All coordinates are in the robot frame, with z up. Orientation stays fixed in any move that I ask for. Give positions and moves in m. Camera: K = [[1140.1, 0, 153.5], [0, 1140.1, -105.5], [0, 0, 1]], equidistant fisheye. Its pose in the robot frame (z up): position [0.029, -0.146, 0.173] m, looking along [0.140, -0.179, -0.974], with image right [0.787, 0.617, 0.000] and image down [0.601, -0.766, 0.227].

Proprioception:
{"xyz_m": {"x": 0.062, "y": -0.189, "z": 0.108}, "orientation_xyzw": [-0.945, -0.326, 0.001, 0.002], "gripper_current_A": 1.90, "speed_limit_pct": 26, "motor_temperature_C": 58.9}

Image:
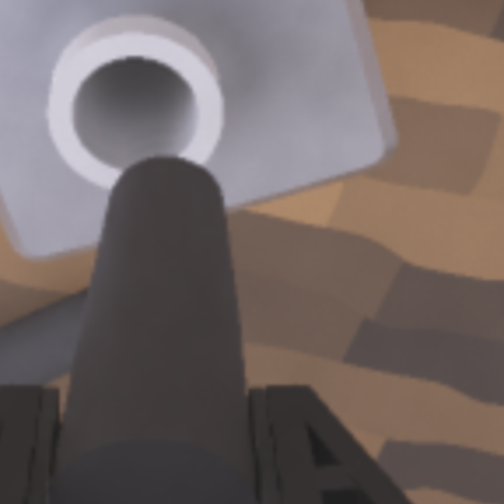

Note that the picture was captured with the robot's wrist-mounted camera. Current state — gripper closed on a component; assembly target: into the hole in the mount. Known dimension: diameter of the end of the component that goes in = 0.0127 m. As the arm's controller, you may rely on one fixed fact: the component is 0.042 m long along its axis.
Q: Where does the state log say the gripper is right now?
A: {"x": 0.062, "y": -0.189, "z": 0.108}
